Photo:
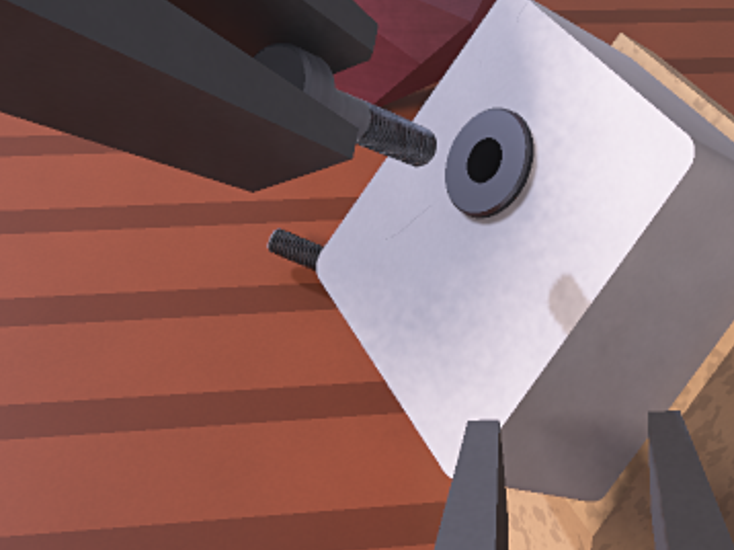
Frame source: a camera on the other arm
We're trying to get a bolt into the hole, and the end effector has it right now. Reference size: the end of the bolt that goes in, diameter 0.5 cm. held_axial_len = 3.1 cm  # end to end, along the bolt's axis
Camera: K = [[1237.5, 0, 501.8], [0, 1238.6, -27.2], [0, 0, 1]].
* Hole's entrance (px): (484, 160)
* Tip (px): (420, 147)
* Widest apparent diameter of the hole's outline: 48 px
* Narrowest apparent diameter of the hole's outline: 33 px
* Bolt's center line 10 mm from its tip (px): (377, 129)
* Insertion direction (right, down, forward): [0.64, 0.38, 0.66]
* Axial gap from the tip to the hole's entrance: 12.0 mm
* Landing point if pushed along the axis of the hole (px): (483, 174)
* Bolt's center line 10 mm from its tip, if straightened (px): (362, 122)
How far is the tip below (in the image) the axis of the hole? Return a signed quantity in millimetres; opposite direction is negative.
1.7
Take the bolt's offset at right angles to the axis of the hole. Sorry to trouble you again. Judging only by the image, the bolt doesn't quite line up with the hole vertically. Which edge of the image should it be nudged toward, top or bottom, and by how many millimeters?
Top, 1.7 mm
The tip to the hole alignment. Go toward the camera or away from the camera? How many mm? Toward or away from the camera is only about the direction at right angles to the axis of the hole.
0.9 mm away
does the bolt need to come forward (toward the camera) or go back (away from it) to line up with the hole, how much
back, 0.9 mm
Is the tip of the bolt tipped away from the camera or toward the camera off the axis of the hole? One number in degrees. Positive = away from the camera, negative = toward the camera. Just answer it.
16
